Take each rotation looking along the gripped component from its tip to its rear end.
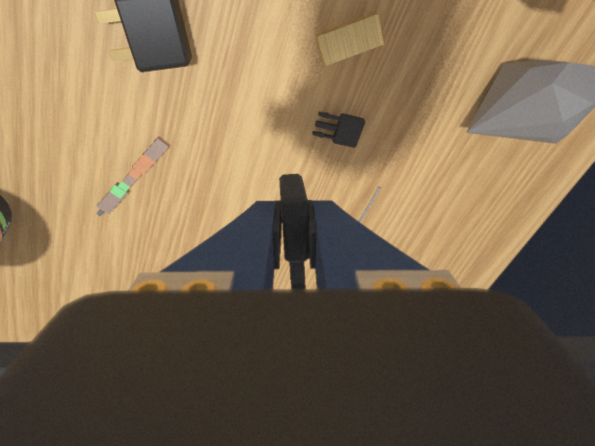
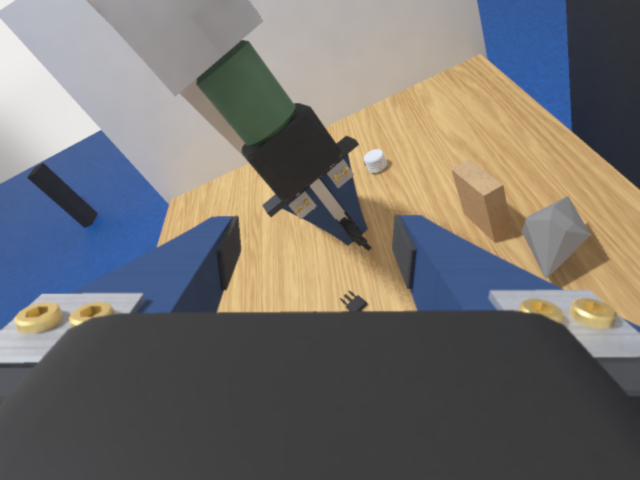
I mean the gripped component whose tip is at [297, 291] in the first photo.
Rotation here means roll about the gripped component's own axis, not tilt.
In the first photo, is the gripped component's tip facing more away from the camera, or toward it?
away
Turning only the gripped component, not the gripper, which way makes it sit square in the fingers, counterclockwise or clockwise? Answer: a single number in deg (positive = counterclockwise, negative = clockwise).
3
